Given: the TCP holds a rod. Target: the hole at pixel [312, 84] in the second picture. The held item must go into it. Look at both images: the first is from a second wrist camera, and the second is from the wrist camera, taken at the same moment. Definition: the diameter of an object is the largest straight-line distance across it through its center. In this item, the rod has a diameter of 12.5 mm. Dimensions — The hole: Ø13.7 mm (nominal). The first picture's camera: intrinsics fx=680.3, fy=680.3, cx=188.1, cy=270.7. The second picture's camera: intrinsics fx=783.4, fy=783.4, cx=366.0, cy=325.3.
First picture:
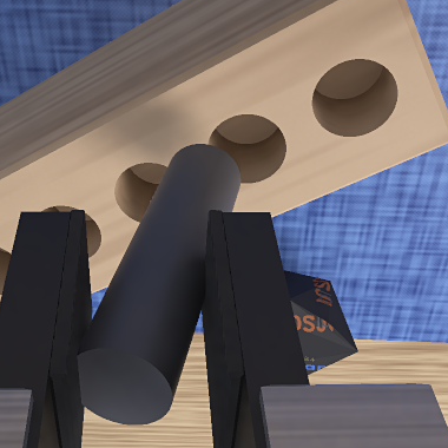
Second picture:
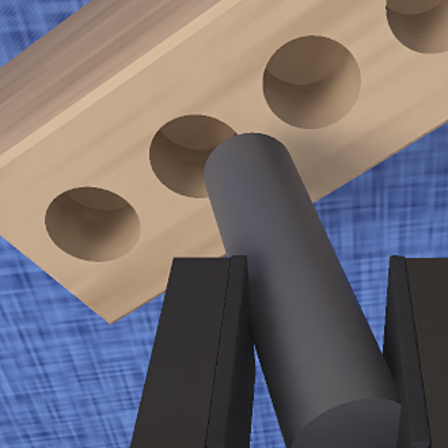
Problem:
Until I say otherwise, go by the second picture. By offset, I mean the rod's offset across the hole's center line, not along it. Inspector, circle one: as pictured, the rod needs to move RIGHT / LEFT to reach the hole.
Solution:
Right

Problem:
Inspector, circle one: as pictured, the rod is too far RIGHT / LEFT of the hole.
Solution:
Left

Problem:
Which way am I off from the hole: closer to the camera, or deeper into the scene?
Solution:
Deeper into the scene.

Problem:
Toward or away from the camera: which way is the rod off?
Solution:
Away from the camera

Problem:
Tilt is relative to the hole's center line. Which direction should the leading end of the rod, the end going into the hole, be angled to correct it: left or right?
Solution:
right

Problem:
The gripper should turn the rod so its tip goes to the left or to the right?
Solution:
So the tip goes to the right.

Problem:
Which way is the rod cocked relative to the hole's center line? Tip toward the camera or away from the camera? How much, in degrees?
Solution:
3° toward

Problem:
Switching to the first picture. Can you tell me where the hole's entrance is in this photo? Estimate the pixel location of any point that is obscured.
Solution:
(151, 194)

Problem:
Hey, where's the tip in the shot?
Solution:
(204, 177)

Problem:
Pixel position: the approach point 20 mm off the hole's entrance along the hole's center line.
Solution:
(138, 263)

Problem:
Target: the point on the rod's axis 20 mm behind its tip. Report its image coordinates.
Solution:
(176, 246)

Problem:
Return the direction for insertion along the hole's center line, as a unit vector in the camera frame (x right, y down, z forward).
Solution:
[0.07, -0.64, 0.76]

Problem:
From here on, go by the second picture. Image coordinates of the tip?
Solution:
(248, 173)

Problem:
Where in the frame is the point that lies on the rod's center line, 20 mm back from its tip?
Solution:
(283, 262)

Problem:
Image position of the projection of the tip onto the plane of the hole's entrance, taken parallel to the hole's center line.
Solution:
(246, 146)

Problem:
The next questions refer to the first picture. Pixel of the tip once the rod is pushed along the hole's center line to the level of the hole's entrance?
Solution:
(206, 155)

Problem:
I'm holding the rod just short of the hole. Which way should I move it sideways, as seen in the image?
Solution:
Left.

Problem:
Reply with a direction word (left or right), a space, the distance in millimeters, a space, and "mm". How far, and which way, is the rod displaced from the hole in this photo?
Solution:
right 8.7 mm
